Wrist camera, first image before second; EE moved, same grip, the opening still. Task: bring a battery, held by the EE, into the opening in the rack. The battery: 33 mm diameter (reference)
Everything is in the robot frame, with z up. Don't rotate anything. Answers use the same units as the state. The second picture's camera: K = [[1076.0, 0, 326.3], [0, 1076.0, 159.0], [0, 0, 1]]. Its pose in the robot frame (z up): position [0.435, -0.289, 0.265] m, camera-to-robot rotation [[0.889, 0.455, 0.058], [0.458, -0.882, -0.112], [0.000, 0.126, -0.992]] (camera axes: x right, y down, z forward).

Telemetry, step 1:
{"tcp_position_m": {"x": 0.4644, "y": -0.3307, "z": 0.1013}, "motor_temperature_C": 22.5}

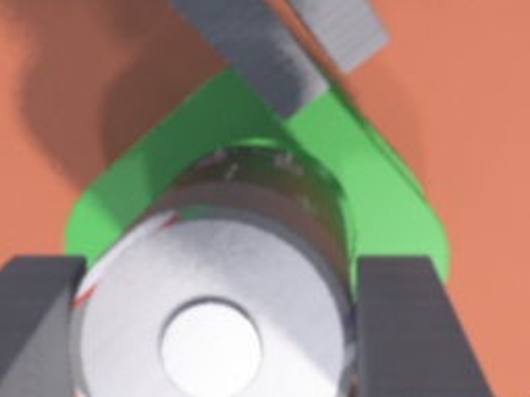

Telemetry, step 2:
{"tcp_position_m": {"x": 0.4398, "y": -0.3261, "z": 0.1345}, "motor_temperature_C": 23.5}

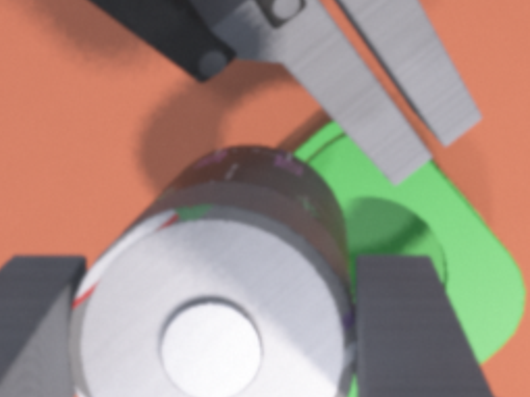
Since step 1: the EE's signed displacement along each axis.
{"x": -0.0246, "y": 0.0046, "z": 0.0332}

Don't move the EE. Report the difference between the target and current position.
{"x": 0.0000, "y": 0.0000, "z": 0.0000}

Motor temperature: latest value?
23.5 C
